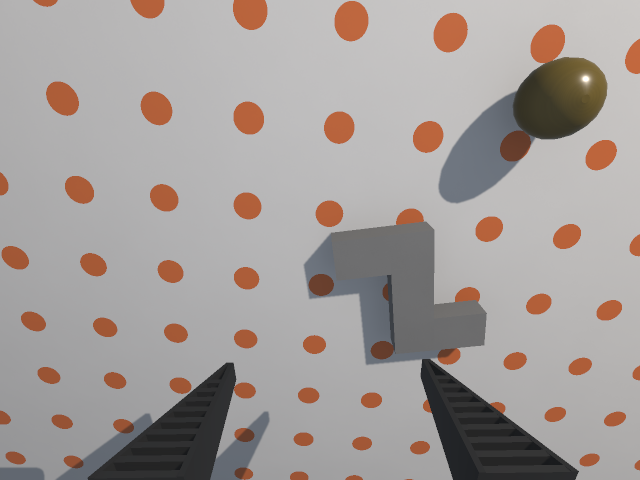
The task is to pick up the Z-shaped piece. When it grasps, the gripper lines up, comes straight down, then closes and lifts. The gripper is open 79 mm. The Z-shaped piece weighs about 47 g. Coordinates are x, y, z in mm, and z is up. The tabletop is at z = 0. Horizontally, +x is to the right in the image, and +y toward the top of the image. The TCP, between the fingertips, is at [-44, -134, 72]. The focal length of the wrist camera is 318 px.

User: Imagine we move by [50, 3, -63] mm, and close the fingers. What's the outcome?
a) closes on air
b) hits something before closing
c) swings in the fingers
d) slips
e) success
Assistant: e

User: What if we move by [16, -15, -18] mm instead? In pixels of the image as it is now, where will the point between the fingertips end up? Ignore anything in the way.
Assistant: [359, 365]

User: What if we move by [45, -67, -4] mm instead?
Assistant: [413, 465]
